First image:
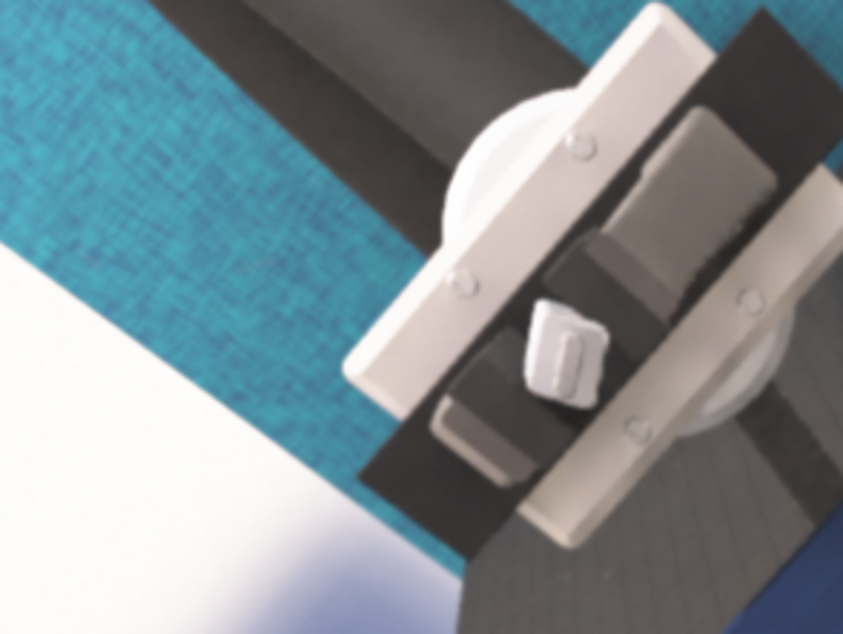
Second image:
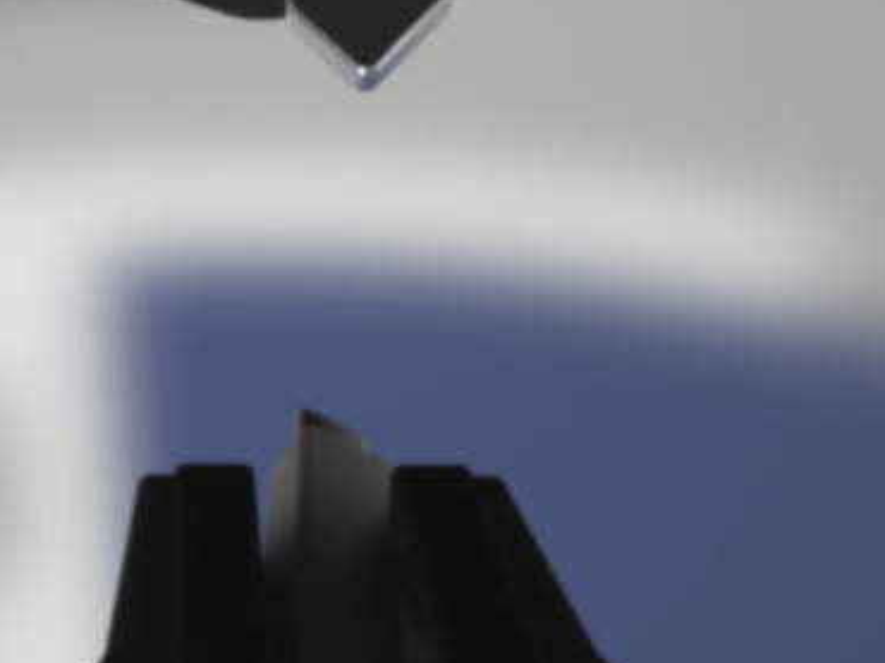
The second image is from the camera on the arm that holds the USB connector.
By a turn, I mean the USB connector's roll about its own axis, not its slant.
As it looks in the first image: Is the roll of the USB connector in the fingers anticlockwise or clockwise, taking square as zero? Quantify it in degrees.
26 degrees anticlockwise
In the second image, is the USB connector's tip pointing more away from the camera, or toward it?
Away
